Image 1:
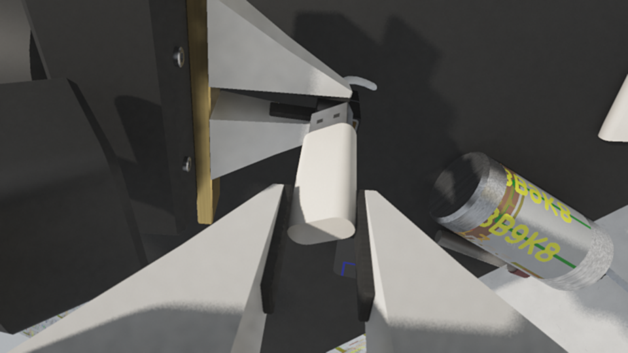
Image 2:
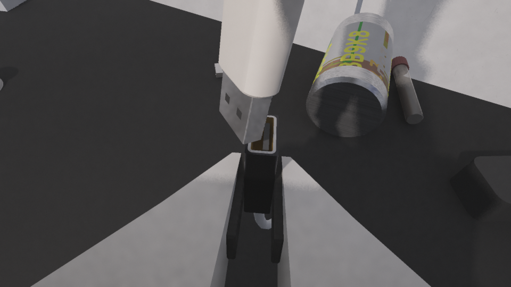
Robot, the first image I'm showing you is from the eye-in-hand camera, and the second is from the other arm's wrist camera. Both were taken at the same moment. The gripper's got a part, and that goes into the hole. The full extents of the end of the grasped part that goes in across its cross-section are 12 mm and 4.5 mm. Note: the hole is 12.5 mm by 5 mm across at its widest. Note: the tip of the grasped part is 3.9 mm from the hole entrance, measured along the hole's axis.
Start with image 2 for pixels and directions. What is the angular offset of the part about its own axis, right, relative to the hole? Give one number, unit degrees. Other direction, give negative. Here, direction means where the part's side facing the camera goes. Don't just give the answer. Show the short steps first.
Across its leading end, its midline runs from (230, 127) to (247, 122)
Matched to the hole, that would run from (229, 123) to (249, 126)
So it's rolled about 34° right
Answer: 34
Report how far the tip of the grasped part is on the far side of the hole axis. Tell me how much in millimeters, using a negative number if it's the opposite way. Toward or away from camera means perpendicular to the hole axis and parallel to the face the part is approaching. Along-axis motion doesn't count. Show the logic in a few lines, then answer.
Image 2: leading end at (239, 125), hole at (263, 132)
Image 1: leading end at (332, 113), hole at (336, 124)
Let g be the gap along the axis, d the offset away from image 2's camera, and s the offset to the right in image 2
s ≈ -5.5 mm
In image 2 it looks 1.3 mm out along the axis: 0.76 g + 0.65 d + 0.04 s = 1.3
In image 1 it looks -1.4 mm across the axis (right is positive): 0.99 d - 0.13 s = -1.4
Solving: g = 3.8 mm, d = -2.1 mm
Answer: -2.1
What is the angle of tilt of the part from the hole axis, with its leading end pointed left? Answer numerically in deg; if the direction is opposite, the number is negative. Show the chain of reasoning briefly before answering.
Leading end at (239, 125)
20 mm back along its center line: (254, 34)
If it were straight, that would be at (238, 32)
The difference has a component of 16.3 px right
At about 5.95 px/mm, that's 16.3 / 5.95 = 2.7 mm
Its tail end leans asin(2.7 / 20) = 8° that way, so its leading end points left
Answer: 8
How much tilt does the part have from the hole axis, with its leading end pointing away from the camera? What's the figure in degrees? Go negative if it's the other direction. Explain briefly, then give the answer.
Leading end at (239, 125)
20 mm back along its center line: (254, 34)
If it were straight, that would be at (238, 32)
The difference has a component of 0.3 px closer to the camera
At about 2.21 px/mm, that's 0.3 / 2.21 = 0.1 mm
Its tail end leans asin(0.1 / 20) = 0° that way
Answer: 0
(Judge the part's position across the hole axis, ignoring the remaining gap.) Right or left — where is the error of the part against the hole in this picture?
Left
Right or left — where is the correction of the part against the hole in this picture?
Right
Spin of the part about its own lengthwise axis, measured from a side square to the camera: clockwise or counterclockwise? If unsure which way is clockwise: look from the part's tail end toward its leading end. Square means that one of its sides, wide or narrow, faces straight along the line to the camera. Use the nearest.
Counterclockwise
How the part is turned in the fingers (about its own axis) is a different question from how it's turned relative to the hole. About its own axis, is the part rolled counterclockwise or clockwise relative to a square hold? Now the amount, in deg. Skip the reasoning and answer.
26 deg counterclockwise
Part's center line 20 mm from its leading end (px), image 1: (327, 156)
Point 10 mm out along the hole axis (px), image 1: (335, 140)
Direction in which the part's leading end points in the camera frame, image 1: [0.10, -0.70, 0.71]
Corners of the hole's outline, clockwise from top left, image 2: (254, 116), (273, 117), (272, 151), (250, 150)
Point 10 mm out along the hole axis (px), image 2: (265, 96)
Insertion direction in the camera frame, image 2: [-0.04, 0.73, 0.68]
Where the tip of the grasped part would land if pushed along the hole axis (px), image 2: (239, 137)
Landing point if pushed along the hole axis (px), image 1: (332, 108)
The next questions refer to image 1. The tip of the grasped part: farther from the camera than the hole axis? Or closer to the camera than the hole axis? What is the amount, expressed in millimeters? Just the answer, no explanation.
5.8 mm closer
